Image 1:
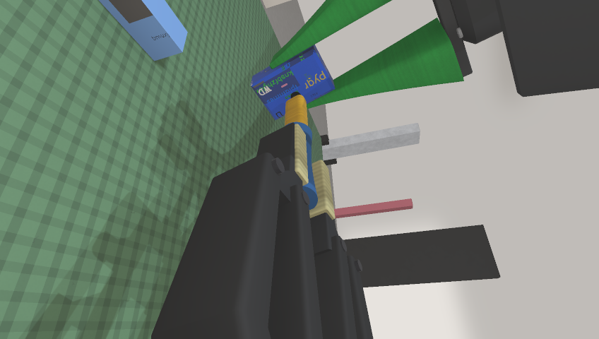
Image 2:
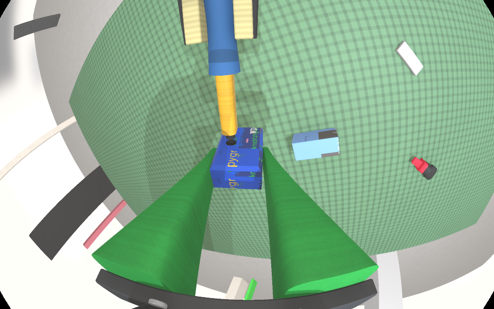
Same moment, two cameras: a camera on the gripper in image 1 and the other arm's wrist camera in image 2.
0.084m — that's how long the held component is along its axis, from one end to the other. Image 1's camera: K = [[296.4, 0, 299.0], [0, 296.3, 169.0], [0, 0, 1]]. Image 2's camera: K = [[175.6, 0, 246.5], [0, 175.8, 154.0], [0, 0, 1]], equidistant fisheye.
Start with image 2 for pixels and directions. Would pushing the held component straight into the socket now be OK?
Yes. It's lined up and straight, so push it straight in.
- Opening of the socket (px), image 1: [295, 96]
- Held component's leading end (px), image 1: [295, 99]
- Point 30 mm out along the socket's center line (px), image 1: [296, 122]
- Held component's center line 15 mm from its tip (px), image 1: [296, 111]
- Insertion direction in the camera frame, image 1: [-0.01, -0.64, 0.77]
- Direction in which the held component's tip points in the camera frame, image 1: [-0.01, -0.64, 0.77]
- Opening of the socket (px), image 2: [231, 142]
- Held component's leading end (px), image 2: [230, 137]
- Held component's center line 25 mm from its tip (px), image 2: [226, 98]
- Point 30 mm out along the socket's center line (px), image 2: [226, 96]
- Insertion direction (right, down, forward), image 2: [0.03, 0.78, 0.62]
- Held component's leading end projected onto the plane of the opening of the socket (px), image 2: [231, 142]
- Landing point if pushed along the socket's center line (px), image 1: [295, 96]
